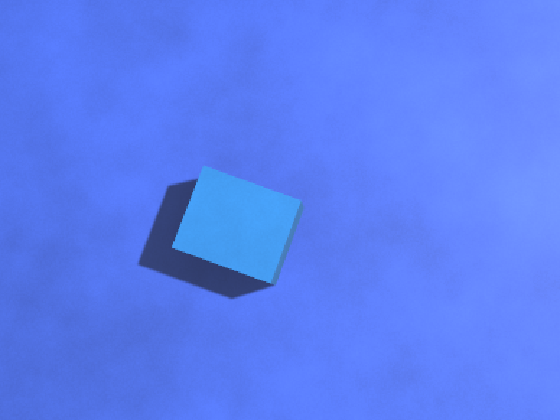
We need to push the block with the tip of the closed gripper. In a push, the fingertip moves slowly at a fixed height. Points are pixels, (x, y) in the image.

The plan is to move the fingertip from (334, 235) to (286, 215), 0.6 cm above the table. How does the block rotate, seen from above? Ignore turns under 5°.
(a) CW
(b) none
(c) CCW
c
